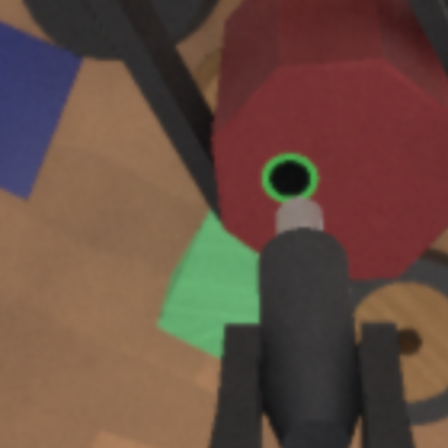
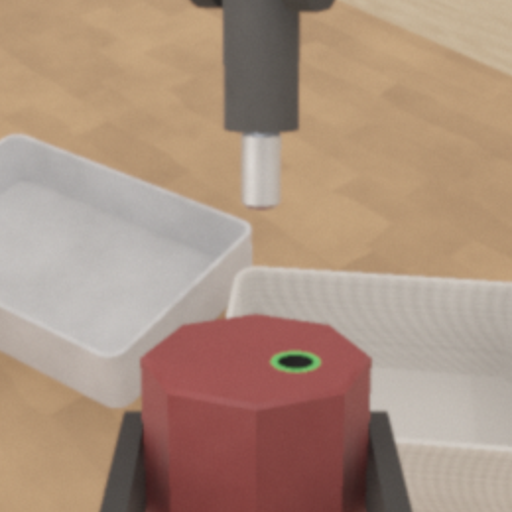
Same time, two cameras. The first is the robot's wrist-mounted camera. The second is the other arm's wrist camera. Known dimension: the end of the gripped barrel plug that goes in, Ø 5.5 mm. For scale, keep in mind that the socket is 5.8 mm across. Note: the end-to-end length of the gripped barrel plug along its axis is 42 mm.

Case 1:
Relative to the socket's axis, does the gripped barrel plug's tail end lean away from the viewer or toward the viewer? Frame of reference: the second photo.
Away
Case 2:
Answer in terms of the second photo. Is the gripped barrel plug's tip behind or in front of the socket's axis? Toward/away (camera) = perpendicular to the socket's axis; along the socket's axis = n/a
In front
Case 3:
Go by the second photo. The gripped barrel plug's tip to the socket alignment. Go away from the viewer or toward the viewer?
Away
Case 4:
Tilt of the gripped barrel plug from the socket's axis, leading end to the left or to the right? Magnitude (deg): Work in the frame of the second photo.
0 degrees
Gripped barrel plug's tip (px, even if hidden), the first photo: (298, 212)
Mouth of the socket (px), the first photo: (289, 178)
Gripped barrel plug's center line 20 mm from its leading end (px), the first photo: (306, 312)
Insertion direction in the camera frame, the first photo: [0.01, -0.44, 0.90]
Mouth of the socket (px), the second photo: (295, 361)
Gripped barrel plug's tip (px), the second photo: (261, 207)
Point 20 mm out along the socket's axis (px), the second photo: (297, 239)
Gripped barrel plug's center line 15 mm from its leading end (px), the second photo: (261, 100)
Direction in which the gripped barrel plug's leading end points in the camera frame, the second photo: [0.00, 0.97, 0.22]
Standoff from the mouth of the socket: 27.0 mm
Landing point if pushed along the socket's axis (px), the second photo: (260, 383)
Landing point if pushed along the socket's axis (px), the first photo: (299, 116)
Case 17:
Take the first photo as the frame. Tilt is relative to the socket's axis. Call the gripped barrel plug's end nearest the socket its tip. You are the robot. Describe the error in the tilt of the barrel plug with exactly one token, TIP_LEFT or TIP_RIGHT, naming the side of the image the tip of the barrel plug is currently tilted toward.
TIP_LEFT
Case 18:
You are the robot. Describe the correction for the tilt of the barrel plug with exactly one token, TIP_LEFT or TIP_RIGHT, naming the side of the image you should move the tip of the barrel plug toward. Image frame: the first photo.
TIP_RIGHT
